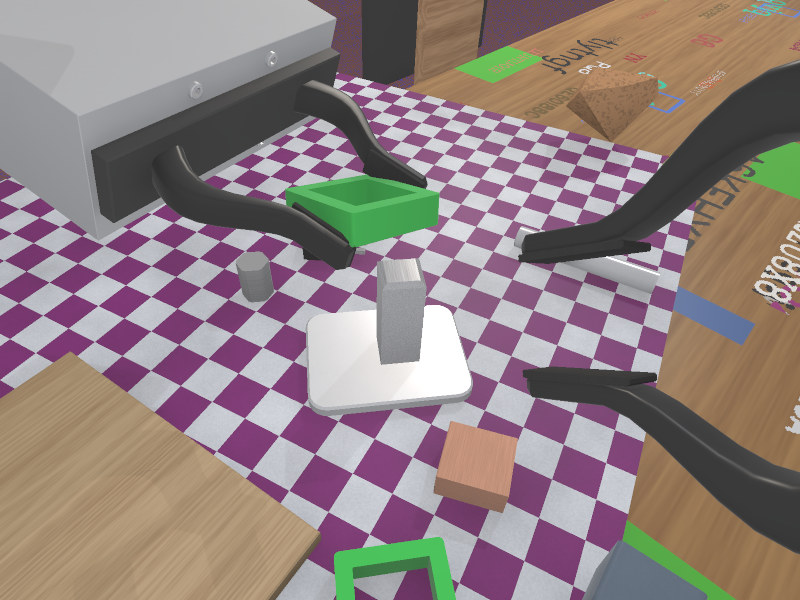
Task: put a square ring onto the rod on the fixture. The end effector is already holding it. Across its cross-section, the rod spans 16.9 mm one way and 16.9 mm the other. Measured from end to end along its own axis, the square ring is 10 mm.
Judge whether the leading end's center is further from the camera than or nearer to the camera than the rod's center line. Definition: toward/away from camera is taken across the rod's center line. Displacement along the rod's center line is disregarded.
Nearer

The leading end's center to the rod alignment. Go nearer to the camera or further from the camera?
Further

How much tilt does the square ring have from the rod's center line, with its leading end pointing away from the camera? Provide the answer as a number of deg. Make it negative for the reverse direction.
-19

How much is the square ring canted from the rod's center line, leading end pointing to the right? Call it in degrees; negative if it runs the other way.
1

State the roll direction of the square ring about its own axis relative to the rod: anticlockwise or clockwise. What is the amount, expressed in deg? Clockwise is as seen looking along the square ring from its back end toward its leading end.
Anticlockwise, 34°

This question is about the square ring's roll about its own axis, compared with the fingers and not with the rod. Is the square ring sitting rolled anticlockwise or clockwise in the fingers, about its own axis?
Clockwise

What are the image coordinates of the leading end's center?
x=362, y=222

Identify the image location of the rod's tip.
x=401, y=270

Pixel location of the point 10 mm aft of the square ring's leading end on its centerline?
x=362, y=192

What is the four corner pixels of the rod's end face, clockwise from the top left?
x=382, y=260, x=415, y=258, x=420, y=280, x=387, y=282

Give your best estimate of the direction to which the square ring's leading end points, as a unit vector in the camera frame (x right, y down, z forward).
[-0.02, 0.90, 0.43]

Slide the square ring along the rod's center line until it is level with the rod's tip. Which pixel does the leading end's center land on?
x=363, y=290

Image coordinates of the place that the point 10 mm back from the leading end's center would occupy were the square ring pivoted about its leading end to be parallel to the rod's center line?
x=362, y=196

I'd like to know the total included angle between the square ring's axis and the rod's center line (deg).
19°
